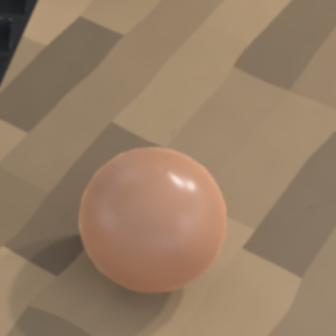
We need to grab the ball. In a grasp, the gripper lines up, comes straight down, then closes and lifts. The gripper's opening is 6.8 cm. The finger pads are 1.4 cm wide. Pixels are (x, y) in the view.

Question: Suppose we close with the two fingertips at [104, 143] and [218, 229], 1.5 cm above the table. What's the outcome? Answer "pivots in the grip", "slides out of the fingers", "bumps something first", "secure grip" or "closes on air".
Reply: bumps something first
